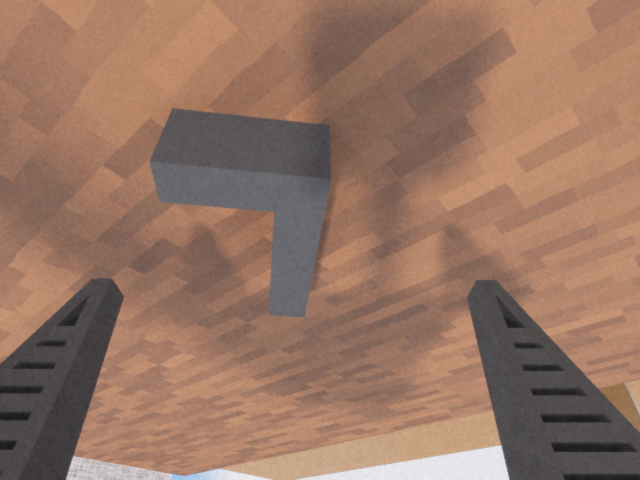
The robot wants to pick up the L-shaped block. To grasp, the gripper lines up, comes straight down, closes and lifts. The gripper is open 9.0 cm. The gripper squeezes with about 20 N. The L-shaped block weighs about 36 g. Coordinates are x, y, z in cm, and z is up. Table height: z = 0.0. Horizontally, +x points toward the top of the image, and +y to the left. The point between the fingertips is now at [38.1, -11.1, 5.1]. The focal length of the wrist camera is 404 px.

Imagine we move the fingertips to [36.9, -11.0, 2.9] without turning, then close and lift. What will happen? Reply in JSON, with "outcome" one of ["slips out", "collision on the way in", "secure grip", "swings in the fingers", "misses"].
{"outcome": "misses"}
